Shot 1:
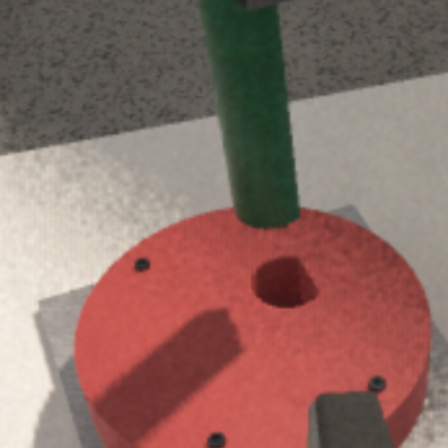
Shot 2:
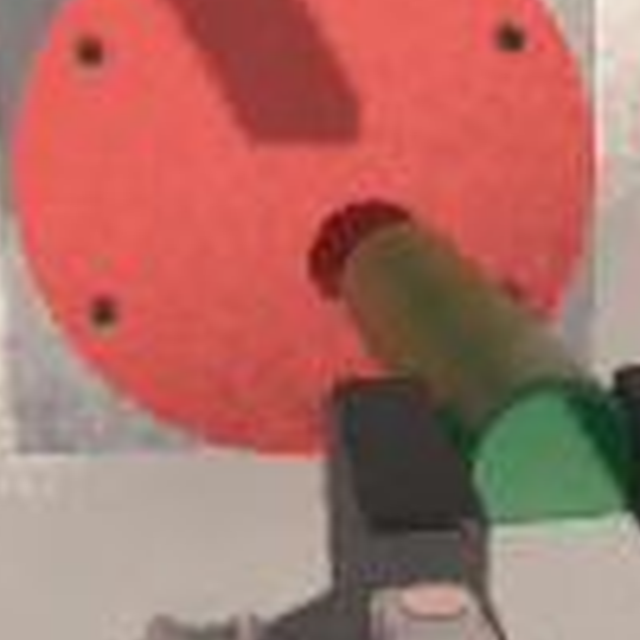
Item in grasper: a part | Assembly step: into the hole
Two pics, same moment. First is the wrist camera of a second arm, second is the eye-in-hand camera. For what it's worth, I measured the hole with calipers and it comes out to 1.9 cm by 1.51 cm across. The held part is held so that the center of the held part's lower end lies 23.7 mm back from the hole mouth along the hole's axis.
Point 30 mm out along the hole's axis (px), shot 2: x=393, y=310
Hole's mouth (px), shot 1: x=287, y=280
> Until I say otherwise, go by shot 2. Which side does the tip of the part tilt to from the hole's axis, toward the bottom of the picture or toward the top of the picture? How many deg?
1° down
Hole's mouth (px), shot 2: x=371, y=260
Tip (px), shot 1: x=270, y=209
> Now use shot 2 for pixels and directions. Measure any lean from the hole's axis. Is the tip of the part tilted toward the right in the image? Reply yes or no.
no
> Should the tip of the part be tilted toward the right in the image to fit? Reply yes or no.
yes
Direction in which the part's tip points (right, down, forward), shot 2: [-0.08, -0.21, 0.97]
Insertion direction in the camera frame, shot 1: [0.05, 0.68, 0.73]
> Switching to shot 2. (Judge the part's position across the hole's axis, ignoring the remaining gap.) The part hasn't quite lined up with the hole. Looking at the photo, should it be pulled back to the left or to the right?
It should be pulled back to the left.
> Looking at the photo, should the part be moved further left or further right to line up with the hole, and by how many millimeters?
Further left, 2.2 mm
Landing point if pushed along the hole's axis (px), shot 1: x=277, y=277
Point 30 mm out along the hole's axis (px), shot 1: x=280, y=192
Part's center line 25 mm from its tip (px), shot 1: x=259, y=123
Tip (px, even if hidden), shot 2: x=404, y=283
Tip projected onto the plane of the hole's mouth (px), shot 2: x=386, y=246
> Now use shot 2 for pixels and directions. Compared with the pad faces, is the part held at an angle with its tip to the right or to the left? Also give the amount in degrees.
3° left
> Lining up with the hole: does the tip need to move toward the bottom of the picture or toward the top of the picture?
Down
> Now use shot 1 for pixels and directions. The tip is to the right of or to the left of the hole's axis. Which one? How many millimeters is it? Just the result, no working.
2.7 mm left
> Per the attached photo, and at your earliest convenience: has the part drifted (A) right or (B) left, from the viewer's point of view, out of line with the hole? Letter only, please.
B
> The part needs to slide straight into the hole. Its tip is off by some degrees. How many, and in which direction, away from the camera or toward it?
3 degrees, toward the camera.
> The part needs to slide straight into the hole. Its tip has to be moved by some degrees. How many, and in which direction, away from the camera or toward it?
3 degrees, away from the camera.
